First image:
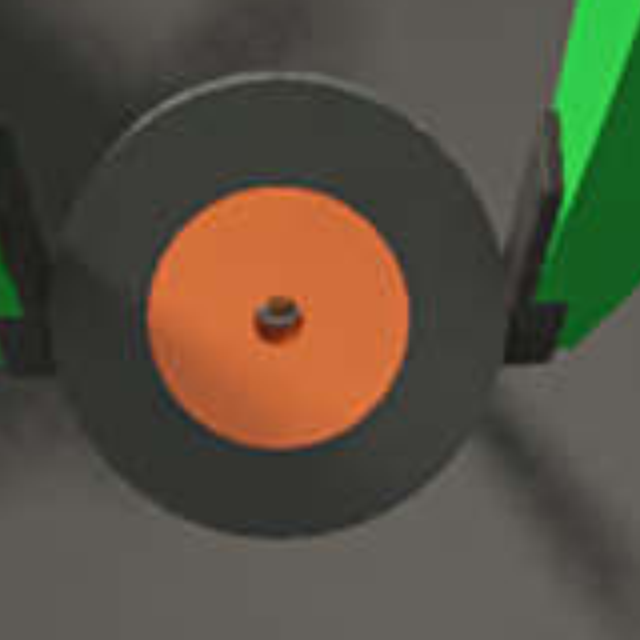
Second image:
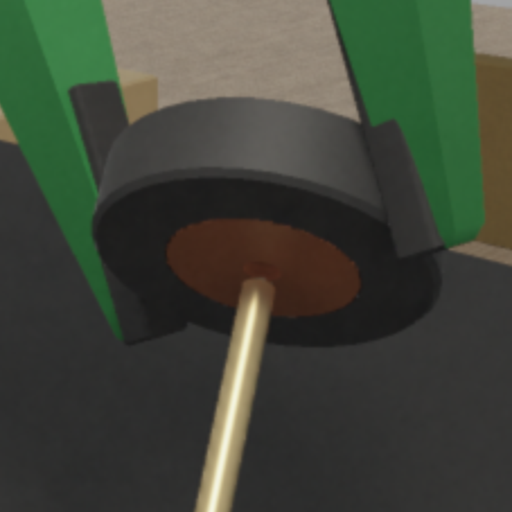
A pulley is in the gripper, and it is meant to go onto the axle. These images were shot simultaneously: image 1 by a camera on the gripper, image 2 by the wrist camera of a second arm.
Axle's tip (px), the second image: (260, 282)
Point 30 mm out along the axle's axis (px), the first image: (279, 364)
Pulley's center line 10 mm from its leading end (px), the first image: (278, 321)
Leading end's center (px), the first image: (278, 301)
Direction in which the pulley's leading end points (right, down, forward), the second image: [-0.20, 0.93, -0.32]
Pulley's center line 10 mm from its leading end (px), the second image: (276, 202)
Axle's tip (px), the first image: (277, 297)
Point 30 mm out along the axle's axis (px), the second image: (301, 81)
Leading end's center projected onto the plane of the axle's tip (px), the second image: (260, 282)
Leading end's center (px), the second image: (262, 271)
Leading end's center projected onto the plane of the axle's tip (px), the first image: (277, 298)
